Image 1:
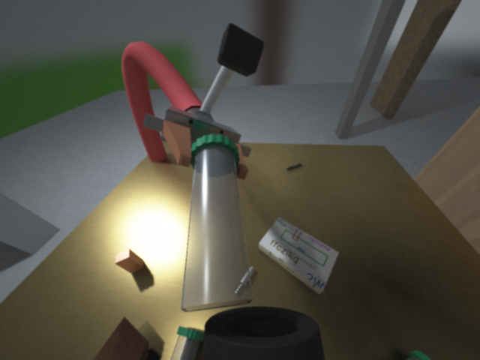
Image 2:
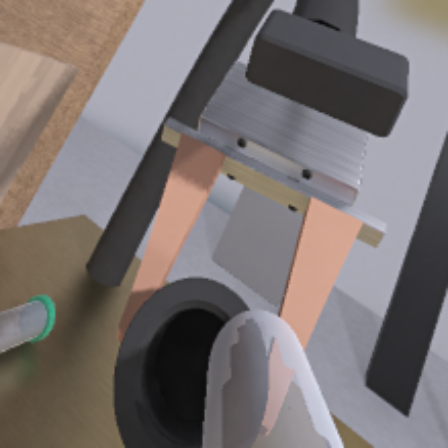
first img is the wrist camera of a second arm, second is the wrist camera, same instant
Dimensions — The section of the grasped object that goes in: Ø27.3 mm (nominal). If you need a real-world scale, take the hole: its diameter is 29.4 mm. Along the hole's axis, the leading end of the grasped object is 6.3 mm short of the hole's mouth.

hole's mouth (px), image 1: (260, 320)
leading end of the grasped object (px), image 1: (218, 307)
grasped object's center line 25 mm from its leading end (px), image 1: (216, 241)
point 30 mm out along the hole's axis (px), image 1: (255, 242)
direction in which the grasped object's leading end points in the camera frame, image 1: [0.11, 0.77, -0.62]
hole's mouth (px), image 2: (191, 373)
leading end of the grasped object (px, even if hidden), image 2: (257, 369)
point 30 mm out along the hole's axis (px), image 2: (184, 387)
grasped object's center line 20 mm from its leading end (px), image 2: (262, 404)
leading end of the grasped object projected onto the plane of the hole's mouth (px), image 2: (255, 367)
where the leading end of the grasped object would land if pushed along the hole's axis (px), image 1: (217, 329)

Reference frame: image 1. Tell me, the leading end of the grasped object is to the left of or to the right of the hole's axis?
left

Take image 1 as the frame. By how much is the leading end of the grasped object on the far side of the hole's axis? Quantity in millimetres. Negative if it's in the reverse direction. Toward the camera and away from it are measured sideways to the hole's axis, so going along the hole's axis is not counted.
-9

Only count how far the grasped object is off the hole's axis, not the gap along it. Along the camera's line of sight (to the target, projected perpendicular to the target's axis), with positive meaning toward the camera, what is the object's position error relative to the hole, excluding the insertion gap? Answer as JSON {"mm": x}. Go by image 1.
{"mm": 9}

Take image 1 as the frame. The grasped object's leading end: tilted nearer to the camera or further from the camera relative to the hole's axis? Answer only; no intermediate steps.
nearer

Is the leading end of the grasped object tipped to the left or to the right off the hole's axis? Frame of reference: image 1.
right

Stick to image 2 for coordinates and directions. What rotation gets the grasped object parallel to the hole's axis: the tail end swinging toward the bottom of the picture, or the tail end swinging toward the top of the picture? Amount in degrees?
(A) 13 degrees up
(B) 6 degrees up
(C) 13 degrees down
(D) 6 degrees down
A

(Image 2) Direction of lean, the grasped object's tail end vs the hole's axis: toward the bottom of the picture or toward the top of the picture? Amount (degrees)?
13 degrees down

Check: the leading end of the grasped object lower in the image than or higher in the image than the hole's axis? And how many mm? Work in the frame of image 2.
1 mm higher
